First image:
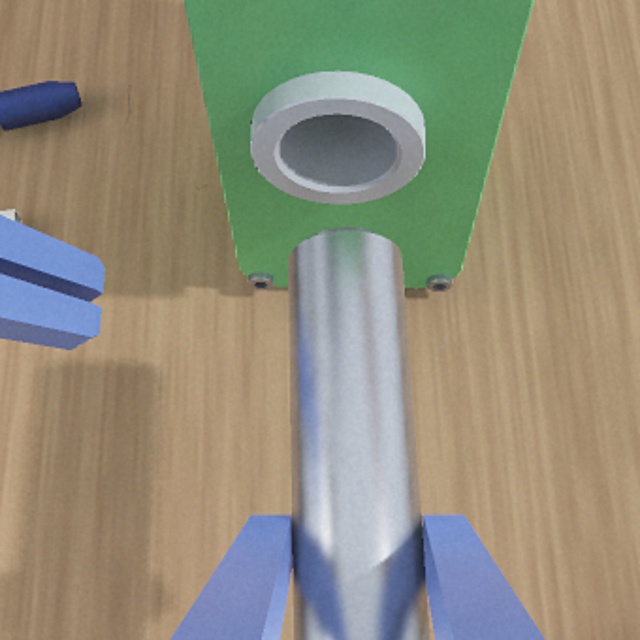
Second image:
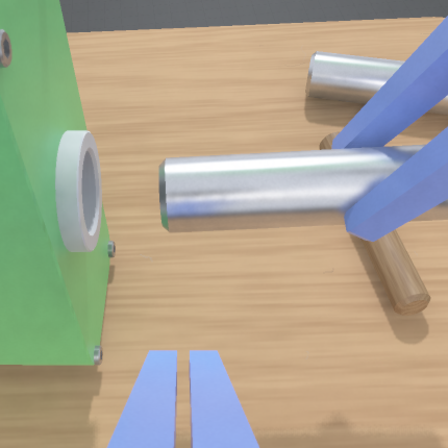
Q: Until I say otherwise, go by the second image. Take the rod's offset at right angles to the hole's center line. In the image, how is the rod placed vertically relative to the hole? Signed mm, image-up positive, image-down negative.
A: -1.3 mm

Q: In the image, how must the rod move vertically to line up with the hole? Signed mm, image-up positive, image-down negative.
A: +1.3 mm

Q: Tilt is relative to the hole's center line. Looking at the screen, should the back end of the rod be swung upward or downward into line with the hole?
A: downward

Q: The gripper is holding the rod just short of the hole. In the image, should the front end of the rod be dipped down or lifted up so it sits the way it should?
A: up

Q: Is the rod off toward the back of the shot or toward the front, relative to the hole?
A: Toward the back

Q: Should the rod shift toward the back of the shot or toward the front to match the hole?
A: Toward the front

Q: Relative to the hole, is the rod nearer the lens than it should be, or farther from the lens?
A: Farther
